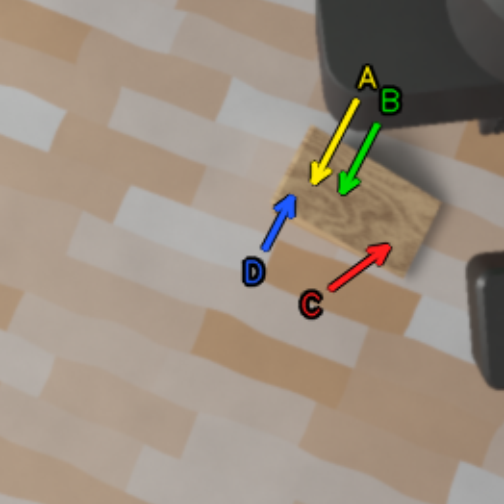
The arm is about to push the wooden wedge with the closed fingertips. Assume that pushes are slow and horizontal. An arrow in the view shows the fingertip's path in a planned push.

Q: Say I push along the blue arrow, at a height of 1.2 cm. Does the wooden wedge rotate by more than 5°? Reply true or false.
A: true
